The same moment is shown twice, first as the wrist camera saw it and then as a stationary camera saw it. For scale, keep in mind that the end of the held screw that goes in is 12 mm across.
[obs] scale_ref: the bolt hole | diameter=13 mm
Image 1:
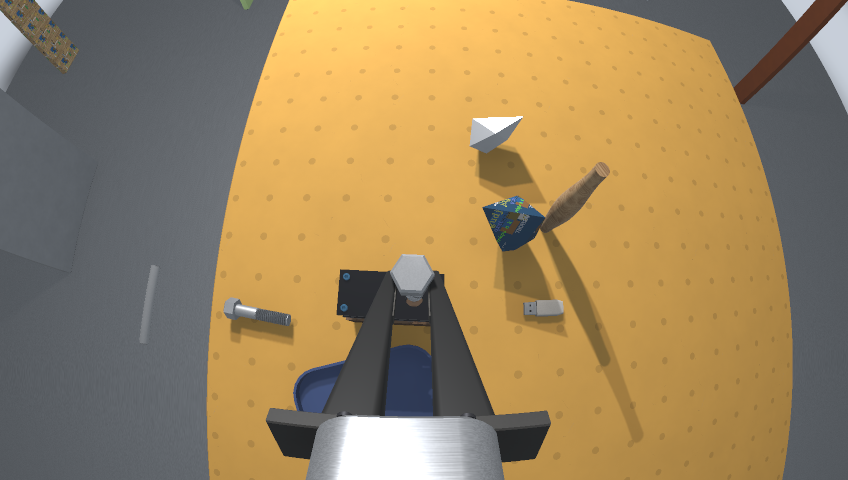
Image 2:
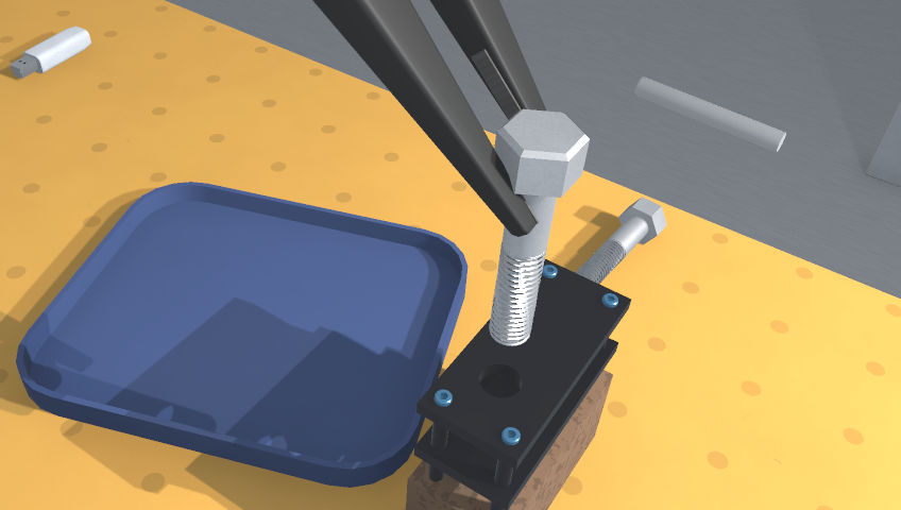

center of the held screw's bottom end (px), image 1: (414, 292)
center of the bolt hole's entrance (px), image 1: (414, 297)
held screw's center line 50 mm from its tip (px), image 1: (412, 279)
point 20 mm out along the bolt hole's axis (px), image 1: (413, 294)
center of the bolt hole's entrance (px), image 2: (500, 380)
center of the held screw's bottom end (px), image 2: (509, 331)
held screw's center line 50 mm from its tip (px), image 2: (532, 194)
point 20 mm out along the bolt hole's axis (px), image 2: (507, 336)
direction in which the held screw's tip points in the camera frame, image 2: [-0.07, 0.73, 0.68]
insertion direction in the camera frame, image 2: [-0.06, 0.73, 0.68]
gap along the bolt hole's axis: 23 mm
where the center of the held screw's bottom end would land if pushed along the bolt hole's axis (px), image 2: (500, 382)
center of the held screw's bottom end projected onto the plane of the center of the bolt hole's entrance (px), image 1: (414, 297)
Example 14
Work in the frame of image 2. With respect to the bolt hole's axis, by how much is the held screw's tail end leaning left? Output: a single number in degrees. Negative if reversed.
0
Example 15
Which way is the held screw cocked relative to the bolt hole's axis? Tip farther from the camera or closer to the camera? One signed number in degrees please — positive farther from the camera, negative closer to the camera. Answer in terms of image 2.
0
